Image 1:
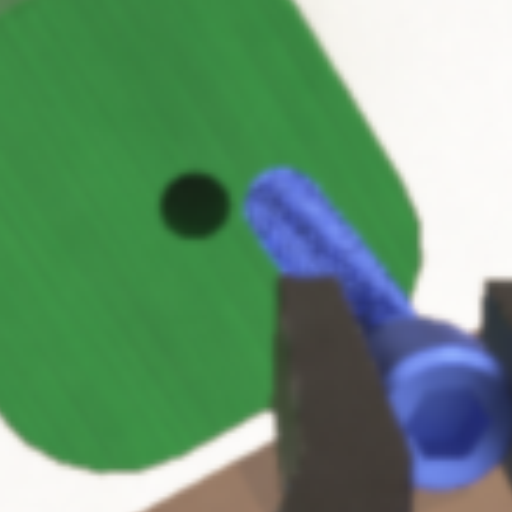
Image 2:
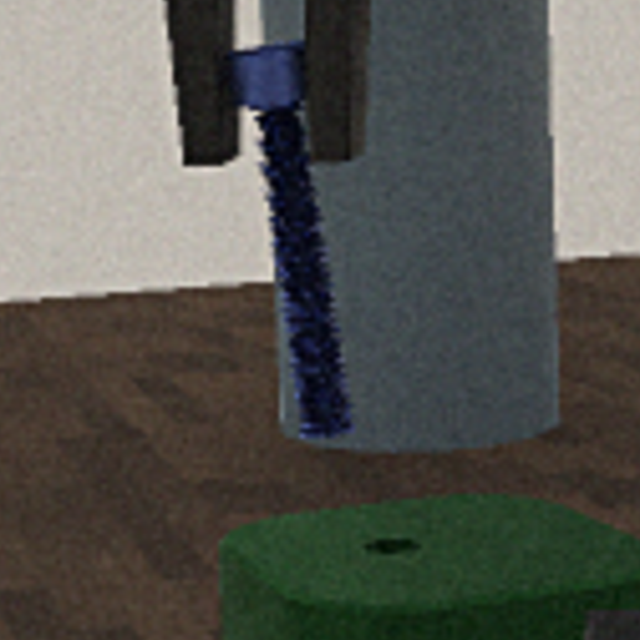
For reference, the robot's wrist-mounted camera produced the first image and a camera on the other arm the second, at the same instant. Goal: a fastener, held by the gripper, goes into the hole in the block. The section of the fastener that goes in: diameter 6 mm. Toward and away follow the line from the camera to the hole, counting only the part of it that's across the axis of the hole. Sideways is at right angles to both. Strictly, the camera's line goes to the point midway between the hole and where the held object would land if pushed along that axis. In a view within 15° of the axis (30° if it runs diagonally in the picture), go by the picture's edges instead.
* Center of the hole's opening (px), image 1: [194, 206]
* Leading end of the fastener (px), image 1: [280, 202]
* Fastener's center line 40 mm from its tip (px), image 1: [441, 416]
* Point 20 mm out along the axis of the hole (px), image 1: [218, 290]
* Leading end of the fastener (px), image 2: [328, 433]
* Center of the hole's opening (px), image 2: [391, 546]
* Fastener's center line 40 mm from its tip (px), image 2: [269, 56]
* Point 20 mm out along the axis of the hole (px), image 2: [384, 362]
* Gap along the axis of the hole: 13 mm
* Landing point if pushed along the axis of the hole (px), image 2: [333, 556]
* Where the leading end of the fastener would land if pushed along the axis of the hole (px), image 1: [260, 152]
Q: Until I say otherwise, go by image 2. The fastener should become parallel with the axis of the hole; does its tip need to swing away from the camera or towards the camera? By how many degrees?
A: Away, 1.4°
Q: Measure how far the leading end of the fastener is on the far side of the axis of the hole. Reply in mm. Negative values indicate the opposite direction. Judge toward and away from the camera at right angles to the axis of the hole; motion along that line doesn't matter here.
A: -4
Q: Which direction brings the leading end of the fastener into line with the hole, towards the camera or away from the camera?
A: Away
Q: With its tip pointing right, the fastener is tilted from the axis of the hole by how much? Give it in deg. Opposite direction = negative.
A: 6.4
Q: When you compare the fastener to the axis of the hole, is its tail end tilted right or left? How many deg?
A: Left, 6.4°
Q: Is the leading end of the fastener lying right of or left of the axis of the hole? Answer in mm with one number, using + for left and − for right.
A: 6
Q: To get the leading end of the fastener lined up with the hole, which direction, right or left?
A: Right
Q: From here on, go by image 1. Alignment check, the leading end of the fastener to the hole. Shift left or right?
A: Left
